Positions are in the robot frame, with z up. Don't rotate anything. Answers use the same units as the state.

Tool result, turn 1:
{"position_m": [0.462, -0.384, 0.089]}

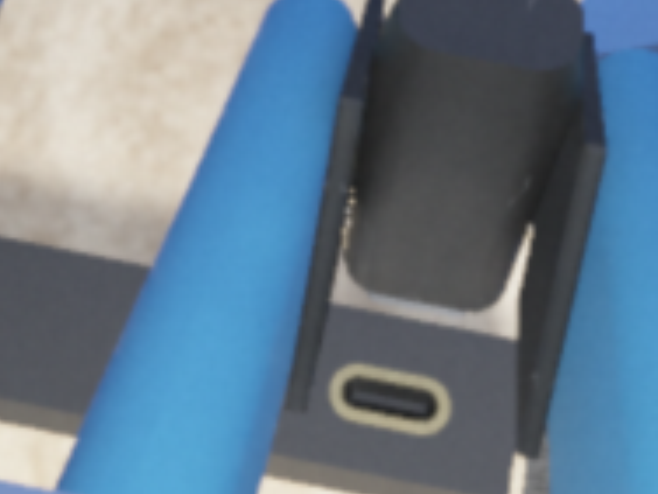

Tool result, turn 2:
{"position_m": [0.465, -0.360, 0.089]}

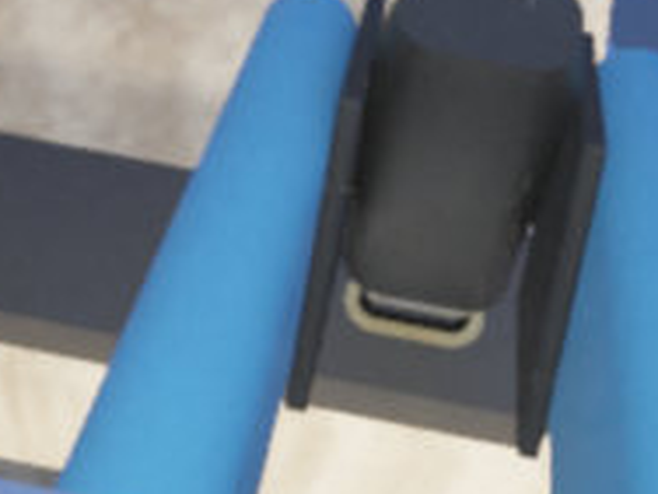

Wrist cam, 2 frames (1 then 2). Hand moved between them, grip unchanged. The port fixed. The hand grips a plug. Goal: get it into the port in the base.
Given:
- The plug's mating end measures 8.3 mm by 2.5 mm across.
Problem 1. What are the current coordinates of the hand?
[0.465, -0.360, 0.089]
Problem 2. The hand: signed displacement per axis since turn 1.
[0.003, 0.024, 0.000]
